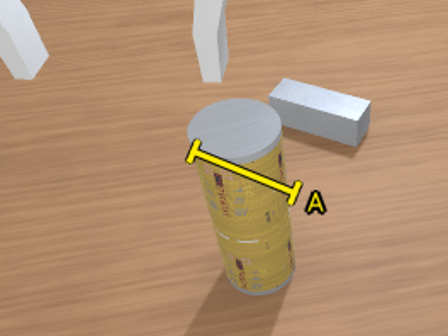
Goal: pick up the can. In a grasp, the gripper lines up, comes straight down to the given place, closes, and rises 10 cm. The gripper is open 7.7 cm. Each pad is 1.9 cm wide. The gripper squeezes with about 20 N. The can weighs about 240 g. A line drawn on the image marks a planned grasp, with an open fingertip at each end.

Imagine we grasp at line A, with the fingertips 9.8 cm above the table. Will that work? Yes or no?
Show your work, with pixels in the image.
Open fingertips: [193, 151] and [294, 192]
Way in: clear.
The fingers overlap it by 3.6 cm from their tips.
Width at the pads: 5.2 cm
Once gripped, the pads press on it head-on.
Weight: about 240 g
Center of mass: [249, 207], 0.1 cm horizontally from the middle of where it's gripped
The pads can hold that.
Answer: Yes
